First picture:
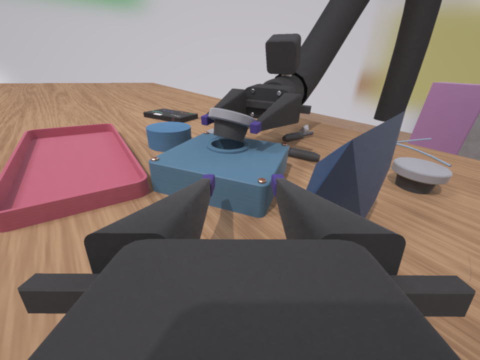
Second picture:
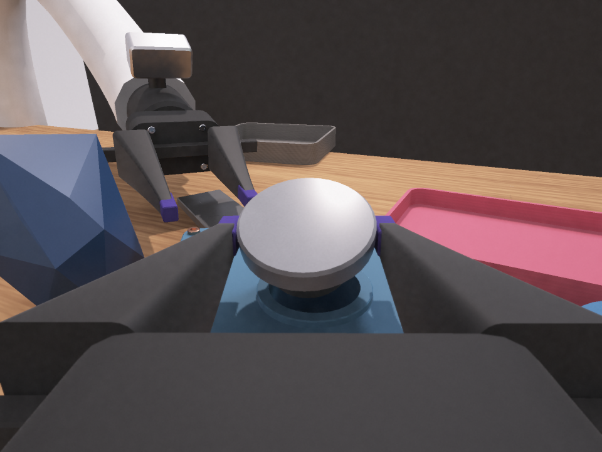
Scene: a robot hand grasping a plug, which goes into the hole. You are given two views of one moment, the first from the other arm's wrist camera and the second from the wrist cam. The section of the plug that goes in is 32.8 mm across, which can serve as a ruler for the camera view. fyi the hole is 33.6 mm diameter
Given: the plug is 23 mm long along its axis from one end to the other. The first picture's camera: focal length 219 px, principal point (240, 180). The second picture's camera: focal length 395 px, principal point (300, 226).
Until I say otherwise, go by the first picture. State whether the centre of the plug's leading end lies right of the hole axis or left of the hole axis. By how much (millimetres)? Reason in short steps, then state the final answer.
Leading end at (228, 138), hole at (227, 143)
Gap along the axis ≈ 6.7 mm
Pushed straight in, it lands at (228, 145)
Its miss has a component of 0.2 px right
Scale that way ≈ 1.01 px/mm
Offset = 0.2 / 1.01 = 0.2 mm
Answer: 0.2 mm right

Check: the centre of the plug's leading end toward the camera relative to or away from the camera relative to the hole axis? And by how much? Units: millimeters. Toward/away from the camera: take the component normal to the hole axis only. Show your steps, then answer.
The first picture: leading end at (228, 138), hole at (227, 143)
The second picture: leading end at (308, 264), hole at (314, 285)
Let g be the gap along the axis, d the offset away from the first picture's camera, and s the offset to the right in the first picture
s ≈ 0.2 mm
In the first picture it looks 5.2 mm out along the axis: 0.95 g + 0.31 d = 5.2
In the second picture it looks 7.4 mm out along the axis: 0.84 g - 0.46 d - 0.28 s = 7.4
Solving: g = 6.7 mm, d = -3.9 mm
Answer: 3.9 mm toward

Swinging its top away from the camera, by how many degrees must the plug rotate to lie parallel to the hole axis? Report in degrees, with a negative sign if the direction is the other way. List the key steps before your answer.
If it were straight, the plug would be seen about 73° from end-on
It's seen about 90° from end-on
Its top leans 90 - 73 = 17° away from the camera, so its leading end points toward the camera
Answer: -17

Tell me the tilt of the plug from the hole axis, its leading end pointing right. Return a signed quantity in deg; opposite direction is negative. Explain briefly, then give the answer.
Leading end at (228, 138)
20 mm back along its center line: (233, 117)
If it were straight, that would be at (228, 117)
The difference has a component of 4.4 px right
At about 1.06 px/mm, that's 4.4 / 1.06 = 4.2 mm
Its top leans asin(4.2 / 20) = 12° that way, so its leading end points left
Answer: -12
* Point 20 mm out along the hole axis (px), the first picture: (228, 123)
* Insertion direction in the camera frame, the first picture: [-0.04, 0.89, 0.46]
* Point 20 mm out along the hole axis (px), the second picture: (314, 236)
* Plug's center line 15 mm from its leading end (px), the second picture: (306, 236)
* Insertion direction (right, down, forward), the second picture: [0.02, 0.91, 0.41]
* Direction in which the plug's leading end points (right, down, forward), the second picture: [0.05, 0.71, 0.71]
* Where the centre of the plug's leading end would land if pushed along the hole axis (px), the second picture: (308, 280)
